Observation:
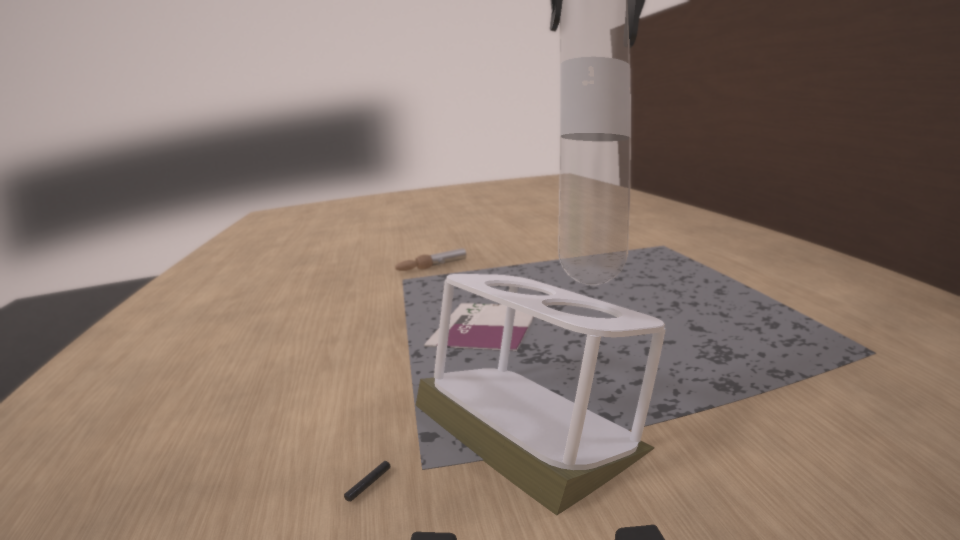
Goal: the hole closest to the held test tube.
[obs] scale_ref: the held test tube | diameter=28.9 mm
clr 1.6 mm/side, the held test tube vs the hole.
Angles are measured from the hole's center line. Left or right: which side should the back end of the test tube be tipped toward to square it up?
Right

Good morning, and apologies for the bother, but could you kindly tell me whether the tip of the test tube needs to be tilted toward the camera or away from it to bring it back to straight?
Toward

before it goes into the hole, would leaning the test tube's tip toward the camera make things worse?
no

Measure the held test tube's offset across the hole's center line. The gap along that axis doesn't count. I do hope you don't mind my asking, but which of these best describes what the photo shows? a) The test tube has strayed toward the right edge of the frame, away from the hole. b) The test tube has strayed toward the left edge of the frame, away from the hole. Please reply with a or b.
a
